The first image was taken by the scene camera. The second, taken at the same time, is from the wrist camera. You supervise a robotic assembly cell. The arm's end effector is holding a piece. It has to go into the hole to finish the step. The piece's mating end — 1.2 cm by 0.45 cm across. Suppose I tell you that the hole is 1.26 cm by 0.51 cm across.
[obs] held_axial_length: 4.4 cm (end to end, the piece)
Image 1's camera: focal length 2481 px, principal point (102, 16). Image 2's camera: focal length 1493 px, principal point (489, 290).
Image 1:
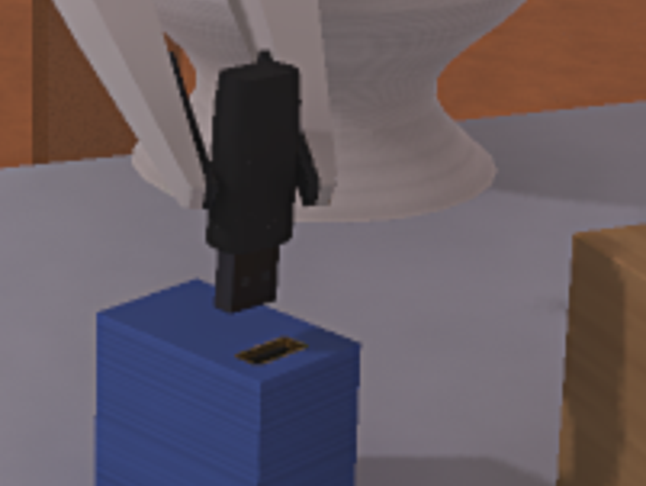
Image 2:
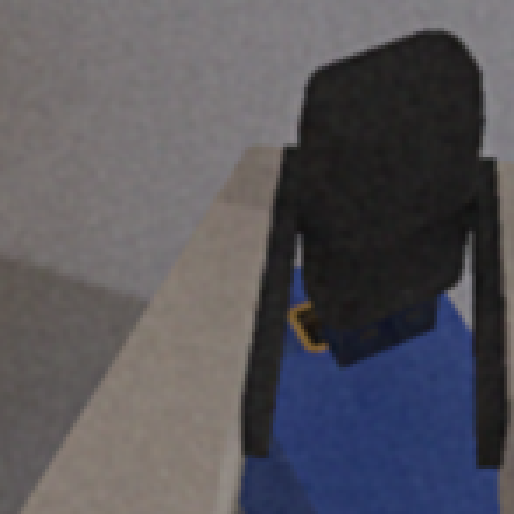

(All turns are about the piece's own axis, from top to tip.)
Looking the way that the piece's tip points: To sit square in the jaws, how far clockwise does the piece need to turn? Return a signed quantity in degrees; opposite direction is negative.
+30
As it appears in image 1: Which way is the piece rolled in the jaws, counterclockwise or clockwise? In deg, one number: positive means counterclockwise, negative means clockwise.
+30
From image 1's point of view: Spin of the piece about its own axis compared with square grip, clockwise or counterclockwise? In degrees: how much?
counterclockwise, 30°
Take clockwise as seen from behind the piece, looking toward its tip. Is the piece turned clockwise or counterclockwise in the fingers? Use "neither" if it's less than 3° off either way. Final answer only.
counterclockwise
